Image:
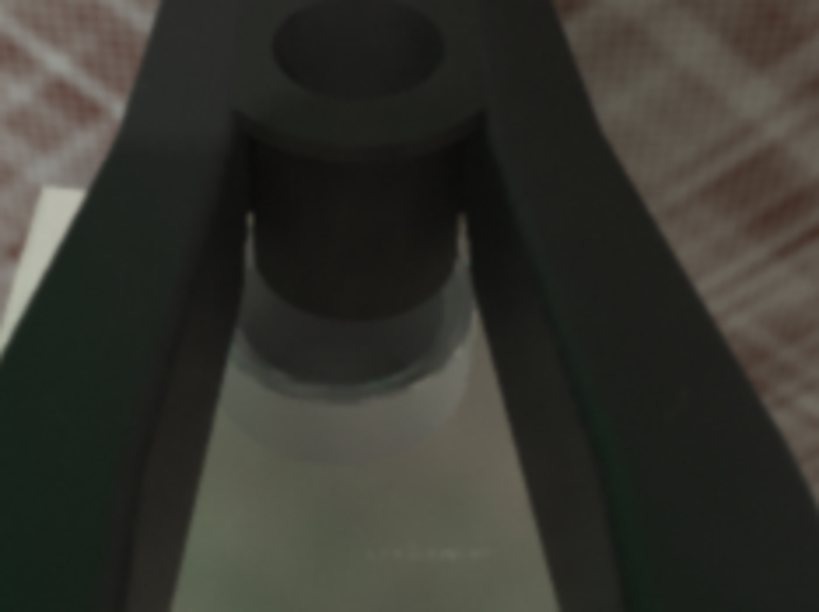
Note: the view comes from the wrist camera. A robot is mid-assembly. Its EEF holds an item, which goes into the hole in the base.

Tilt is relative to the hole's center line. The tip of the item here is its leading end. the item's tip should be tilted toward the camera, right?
no
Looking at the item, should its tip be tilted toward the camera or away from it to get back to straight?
away
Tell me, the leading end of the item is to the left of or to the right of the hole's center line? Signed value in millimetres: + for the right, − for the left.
1.4
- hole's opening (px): (340, 294)
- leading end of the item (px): (355, 247)
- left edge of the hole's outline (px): (235, 289)
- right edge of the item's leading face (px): (457, 248)
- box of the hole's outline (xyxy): [235, 218, 444, 376]
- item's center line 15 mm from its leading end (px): (357, 141)
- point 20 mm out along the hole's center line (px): (344, 170)
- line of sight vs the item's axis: 45 deg
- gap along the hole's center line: 8.8 mm
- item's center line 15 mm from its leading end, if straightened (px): (359, 148)
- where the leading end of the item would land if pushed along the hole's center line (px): (353, 299)
